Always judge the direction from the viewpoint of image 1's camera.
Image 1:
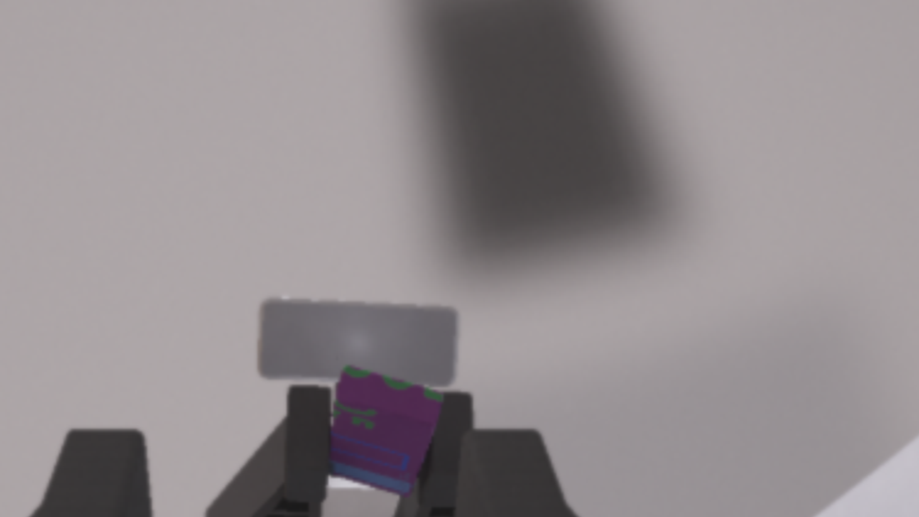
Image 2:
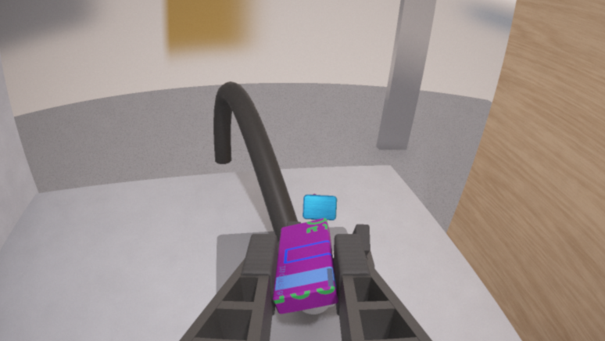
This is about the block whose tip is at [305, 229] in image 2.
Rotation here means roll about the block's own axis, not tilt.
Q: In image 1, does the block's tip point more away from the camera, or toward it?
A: toward
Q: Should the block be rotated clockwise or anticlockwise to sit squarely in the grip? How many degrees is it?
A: anticlockwise, 14.6 degrees
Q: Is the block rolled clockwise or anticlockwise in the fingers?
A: clockwise
